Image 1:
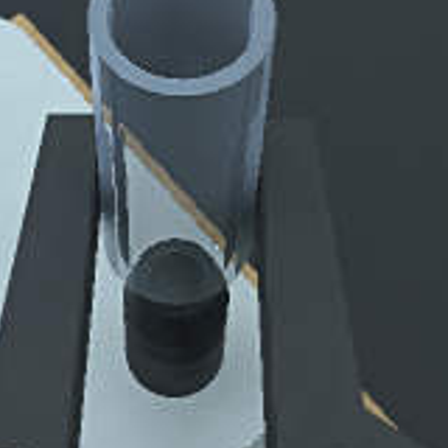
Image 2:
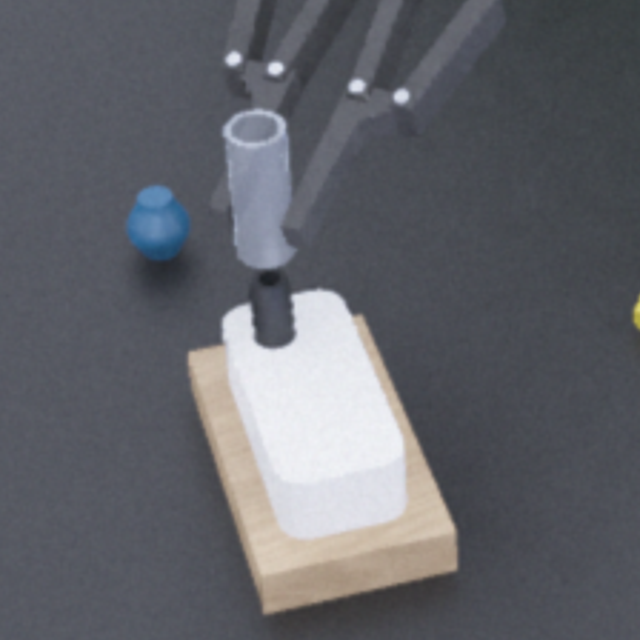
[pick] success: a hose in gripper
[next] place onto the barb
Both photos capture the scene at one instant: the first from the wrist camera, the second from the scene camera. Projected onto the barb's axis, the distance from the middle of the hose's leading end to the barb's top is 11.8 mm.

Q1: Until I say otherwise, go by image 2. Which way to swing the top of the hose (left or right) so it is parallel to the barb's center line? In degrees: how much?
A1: 0.0 degrees
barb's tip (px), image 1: [176, 277]
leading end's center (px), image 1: [177, 235]
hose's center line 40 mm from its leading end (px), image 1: [181, 55]
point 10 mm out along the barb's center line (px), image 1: [177, 243]
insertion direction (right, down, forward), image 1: [-0.02, 0.63, 0.77]
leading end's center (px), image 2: [266, 250]
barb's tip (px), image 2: [269, 278]
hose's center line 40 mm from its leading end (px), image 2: [256, 147]
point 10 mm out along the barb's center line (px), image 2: [267, 254]
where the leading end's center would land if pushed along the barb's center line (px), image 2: [269, 279]
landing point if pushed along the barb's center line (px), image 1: [176, 276]
